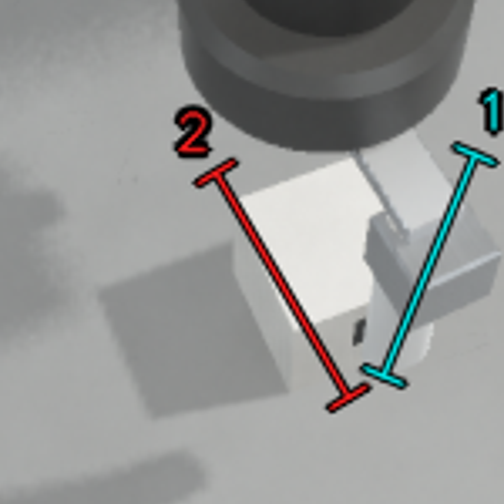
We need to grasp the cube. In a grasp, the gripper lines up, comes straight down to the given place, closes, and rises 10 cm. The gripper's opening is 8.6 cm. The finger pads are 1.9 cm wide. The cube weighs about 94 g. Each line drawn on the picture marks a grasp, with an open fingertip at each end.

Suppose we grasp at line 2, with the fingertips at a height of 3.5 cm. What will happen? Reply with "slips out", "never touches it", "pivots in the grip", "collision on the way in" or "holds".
holds
